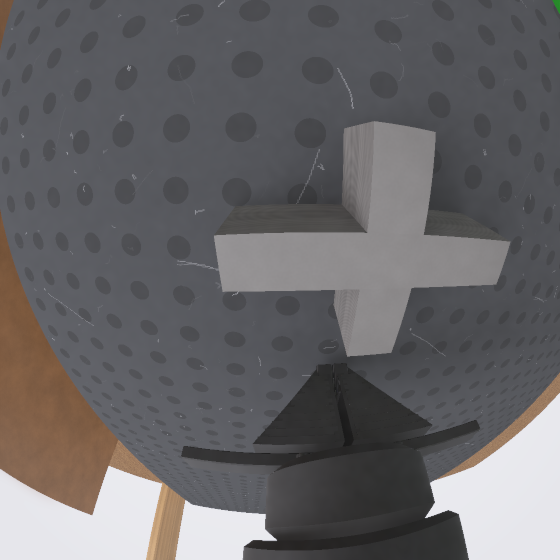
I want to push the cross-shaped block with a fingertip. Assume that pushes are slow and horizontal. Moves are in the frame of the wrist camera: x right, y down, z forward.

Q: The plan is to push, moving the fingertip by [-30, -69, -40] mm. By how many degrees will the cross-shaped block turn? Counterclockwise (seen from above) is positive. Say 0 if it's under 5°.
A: -28

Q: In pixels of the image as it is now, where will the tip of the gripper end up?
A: [270, 218]

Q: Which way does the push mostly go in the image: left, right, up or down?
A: up
